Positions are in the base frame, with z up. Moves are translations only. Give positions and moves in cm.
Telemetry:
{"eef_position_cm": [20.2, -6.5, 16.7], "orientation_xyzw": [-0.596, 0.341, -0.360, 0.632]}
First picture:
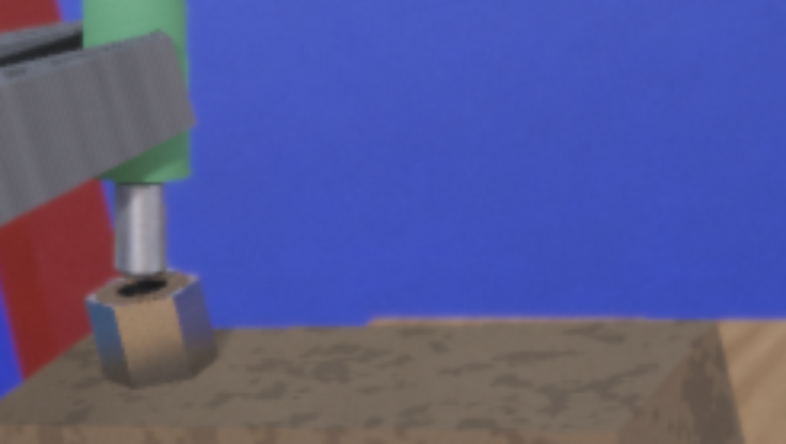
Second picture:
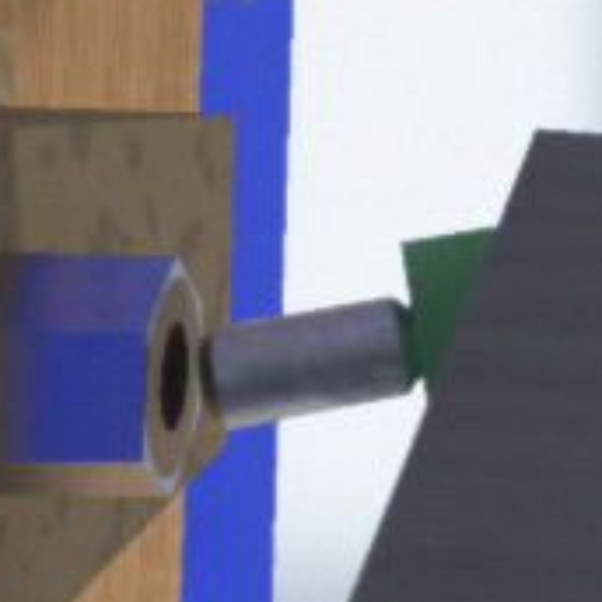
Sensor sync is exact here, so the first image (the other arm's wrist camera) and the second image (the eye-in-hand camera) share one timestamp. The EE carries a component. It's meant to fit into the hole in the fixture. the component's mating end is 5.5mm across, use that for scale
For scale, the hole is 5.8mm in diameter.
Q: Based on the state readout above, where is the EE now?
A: [20.2, -6.5, 16.7]
